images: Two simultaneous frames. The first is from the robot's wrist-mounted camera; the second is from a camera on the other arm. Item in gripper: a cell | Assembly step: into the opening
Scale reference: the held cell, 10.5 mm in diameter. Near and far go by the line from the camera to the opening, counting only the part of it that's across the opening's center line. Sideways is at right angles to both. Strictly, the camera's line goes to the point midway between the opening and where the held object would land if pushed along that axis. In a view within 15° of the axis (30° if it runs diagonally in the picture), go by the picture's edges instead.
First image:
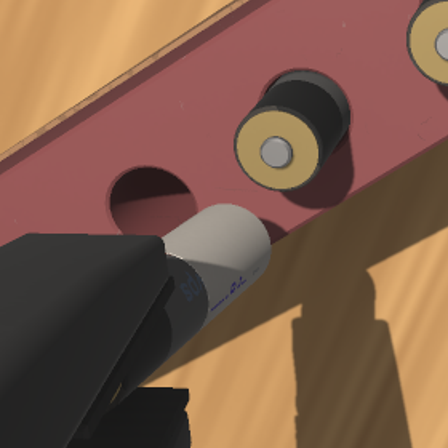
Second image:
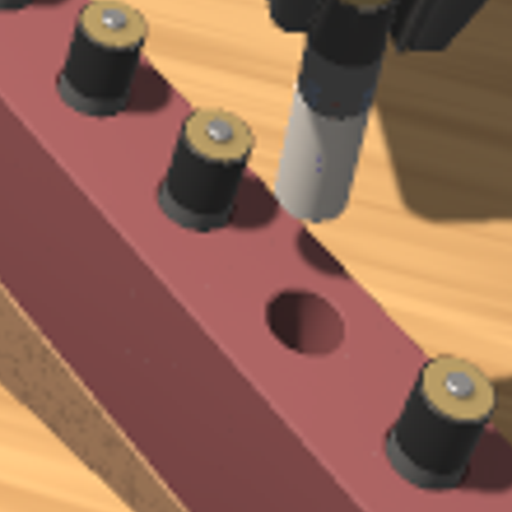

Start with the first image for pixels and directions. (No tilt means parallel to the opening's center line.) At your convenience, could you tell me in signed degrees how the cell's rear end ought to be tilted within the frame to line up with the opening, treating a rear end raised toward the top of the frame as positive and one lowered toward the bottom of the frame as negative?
-7°
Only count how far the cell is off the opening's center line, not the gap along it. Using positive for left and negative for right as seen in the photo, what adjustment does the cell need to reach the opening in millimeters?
+13 mm
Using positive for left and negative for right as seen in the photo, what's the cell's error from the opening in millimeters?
-13 mm
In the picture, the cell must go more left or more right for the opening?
More left
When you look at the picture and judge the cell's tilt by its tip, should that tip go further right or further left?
The tip should go further left.
